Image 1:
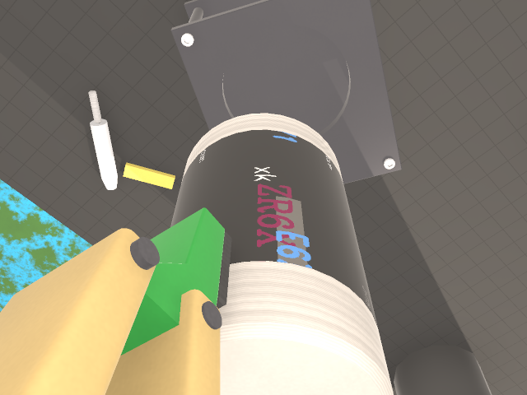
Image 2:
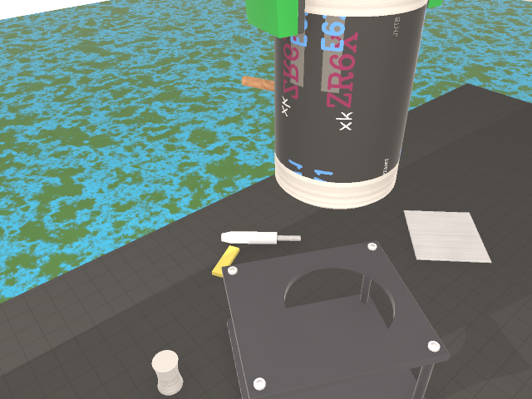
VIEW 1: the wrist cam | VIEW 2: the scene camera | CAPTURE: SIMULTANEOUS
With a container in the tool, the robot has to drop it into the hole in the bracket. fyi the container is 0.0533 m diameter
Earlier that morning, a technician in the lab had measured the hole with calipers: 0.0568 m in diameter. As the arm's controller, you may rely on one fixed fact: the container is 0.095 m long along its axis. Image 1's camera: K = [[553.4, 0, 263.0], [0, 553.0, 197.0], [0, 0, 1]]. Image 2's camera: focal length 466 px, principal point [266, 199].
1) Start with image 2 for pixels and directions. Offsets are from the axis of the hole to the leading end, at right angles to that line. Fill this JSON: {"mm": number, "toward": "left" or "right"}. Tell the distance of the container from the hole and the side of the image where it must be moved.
{"mm": 8.1, "toward": "right"}

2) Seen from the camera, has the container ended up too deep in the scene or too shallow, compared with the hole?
Too deep

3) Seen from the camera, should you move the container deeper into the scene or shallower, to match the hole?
Shallower
